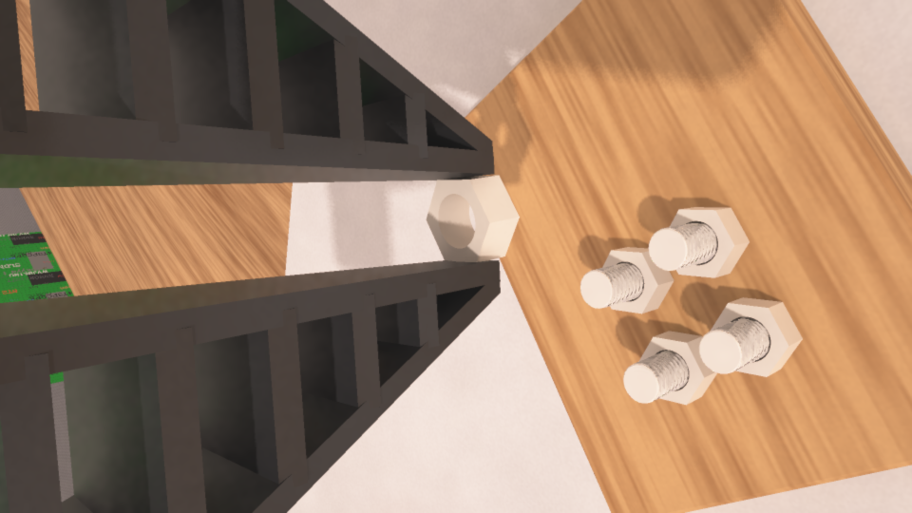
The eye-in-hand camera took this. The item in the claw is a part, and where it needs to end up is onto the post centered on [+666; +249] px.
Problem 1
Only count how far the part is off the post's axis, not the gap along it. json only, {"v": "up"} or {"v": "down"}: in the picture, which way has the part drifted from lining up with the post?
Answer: {"v": "up"}

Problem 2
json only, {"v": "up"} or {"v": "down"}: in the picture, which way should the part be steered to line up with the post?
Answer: {"v": "down"}

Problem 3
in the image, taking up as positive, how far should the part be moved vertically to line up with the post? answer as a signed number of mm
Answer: -8 mm

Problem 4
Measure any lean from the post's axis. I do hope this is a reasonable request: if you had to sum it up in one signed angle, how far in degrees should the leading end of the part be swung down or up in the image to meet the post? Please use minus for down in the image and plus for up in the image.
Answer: -3°

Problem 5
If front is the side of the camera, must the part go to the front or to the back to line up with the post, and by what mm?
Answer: To the front, 9 mm.
